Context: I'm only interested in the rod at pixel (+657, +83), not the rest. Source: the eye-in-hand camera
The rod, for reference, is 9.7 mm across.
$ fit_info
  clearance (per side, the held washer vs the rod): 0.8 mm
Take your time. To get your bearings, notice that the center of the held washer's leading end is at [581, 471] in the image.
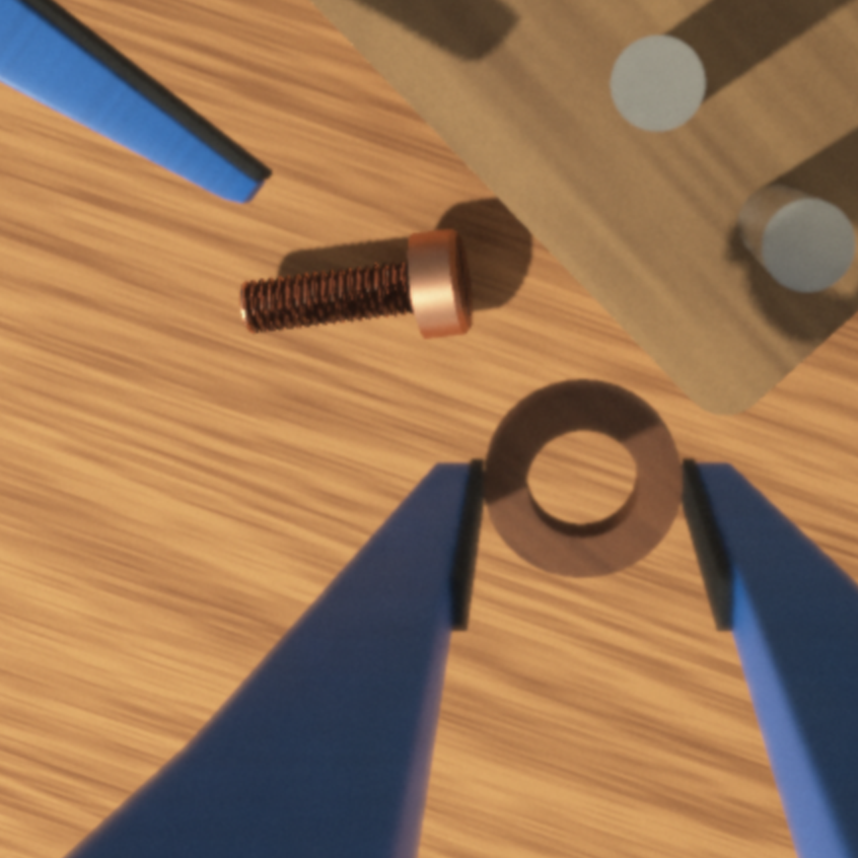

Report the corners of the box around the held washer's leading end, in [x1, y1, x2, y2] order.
[485, 378, 677, 562]
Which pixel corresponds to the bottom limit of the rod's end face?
[657, 131]
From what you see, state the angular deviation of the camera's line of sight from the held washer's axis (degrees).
19°
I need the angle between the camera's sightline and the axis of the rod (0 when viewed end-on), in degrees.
2°
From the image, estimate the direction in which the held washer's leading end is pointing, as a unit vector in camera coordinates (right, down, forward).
[-0.03, -0.23, 0.97]
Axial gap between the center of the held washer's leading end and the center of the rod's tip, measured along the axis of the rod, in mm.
Unclear from nearly end-on: probably 0 to 11 mm. A look from the side would help.
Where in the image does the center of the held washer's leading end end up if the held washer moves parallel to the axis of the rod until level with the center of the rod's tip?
[584, 452]
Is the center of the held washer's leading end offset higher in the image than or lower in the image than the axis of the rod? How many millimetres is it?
lower, 39.1 mm
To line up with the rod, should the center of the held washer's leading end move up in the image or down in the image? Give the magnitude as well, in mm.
up, 39.1 mm
